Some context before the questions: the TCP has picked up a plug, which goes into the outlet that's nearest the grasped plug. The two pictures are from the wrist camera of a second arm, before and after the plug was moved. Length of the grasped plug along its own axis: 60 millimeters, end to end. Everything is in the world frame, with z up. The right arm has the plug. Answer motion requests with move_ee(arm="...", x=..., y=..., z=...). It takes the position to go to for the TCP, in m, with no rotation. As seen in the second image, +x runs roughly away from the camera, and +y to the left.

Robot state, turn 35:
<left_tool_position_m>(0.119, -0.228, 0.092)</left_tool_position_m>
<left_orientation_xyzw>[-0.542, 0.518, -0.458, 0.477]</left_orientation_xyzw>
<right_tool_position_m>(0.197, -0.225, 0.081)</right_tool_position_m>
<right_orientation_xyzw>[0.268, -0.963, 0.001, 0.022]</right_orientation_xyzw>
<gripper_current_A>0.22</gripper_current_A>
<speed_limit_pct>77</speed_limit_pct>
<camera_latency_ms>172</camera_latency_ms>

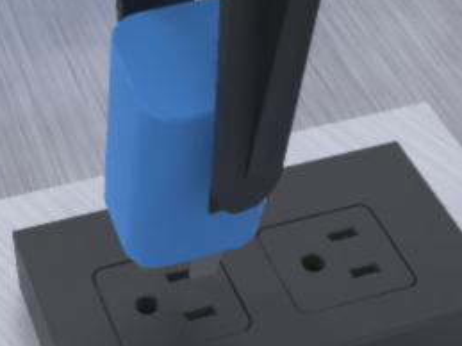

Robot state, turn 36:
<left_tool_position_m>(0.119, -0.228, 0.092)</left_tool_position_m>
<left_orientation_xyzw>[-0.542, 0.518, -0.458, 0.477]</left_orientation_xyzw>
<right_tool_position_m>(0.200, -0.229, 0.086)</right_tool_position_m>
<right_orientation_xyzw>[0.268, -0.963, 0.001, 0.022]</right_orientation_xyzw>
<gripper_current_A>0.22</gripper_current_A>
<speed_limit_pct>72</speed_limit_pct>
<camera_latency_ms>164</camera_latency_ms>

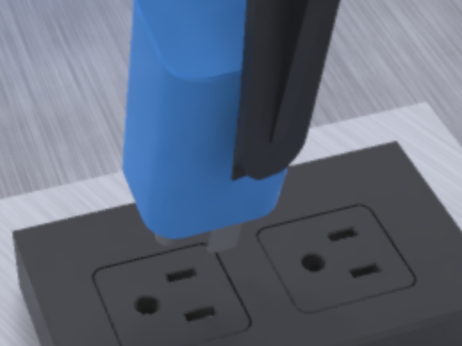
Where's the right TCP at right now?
(0.200, -0.229, 0.086)
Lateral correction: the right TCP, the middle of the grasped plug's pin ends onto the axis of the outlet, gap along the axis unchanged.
move_ee(arm="right", x=0.195, y=-0.226, z=0.086)
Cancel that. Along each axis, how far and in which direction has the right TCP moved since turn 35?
(0.003, -0.004, 0.005)
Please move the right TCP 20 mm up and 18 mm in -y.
move_ee(arm="right", x=0.200, y=-0.247, z=0.106)
